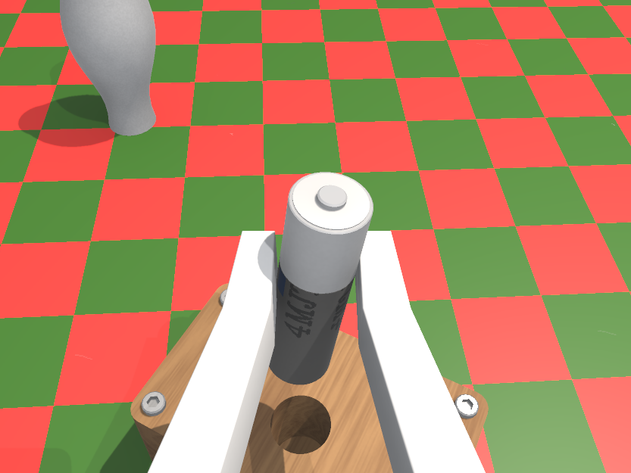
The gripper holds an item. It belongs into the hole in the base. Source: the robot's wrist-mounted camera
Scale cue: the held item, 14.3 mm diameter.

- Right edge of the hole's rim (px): (331, 423)
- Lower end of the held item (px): (298, 356)
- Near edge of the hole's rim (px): (300, 454)
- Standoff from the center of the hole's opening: 28.6 mm
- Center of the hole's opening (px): (300, 423)
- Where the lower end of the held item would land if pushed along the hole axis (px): (297, 412)
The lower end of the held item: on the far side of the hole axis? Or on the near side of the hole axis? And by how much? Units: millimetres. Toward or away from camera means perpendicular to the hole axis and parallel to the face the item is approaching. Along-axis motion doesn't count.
3.0 mm to the far side
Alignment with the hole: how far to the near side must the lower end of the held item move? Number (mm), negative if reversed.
3.0
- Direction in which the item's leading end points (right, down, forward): [-0.13, 0.69, 0.72]
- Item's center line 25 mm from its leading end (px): (312, 289)
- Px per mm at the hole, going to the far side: 3.8
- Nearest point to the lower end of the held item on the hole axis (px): (301, 368)
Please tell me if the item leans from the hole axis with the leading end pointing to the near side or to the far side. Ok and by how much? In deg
1° to the near side
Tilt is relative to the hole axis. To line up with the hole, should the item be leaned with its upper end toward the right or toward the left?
Its upper end should be leaned toward the left.
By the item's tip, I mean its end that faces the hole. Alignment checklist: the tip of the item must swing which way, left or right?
right
